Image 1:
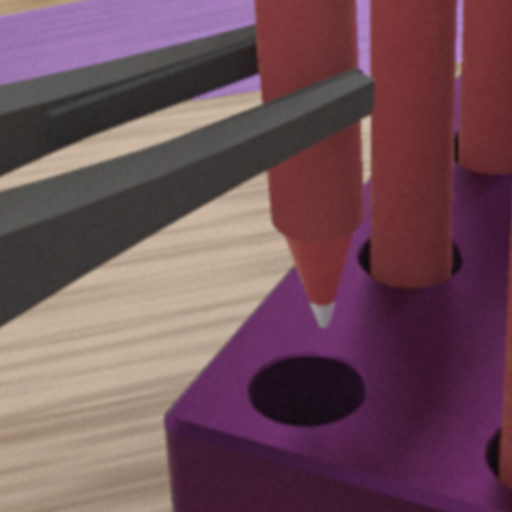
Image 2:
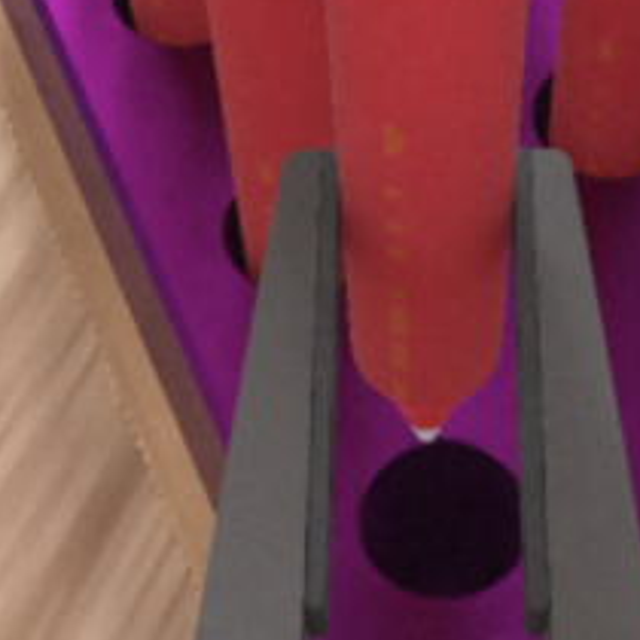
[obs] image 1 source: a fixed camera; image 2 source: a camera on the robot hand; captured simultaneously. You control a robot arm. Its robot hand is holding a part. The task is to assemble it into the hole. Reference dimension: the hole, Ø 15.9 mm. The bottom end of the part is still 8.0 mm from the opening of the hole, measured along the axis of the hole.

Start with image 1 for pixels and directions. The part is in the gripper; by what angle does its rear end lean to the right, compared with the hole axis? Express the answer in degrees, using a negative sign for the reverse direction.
-1
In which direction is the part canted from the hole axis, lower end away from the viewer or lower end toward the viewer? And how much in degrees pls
Away, 1 deg
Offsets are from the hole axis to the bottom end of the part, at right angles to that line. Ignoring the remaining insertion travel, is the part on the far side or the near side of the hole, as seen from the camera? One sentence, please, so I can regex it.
It is on the far side.
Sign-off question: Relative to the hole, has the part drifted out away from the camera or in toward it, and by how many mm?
Out away from the camera, 4.1 mm
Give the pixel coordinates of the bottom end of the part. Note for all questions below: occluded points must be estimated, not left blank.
(324,324)
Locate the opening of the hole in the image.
(308,388)
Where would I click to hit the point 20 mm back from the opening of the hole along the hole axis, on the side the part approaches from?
(304,271)
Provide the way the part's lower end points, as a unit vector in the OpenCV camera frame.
[-0.06, 0.79, 0.60]
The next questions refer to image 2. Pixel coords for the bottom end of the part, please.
(426,434)
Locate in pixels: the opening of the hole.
(444,516)
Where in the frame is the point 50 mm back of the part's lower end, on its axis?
(426,117)
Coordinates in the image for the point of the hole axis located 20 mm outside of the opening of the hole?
(446,417)
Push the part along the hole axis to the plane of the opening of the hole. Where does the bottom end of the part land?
(426,473)
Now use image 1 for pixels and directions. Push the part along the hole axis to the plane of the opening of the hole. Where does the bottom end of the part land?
(325,369)
